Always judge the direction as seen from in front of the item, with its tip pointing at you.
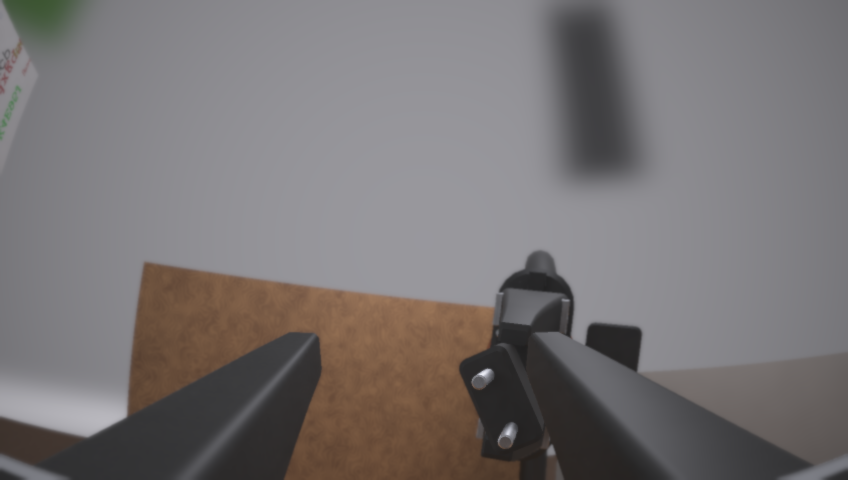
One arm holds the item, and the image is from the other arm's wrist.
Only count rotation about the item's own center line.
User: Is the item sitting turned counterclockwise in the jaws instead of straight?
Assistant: Yes
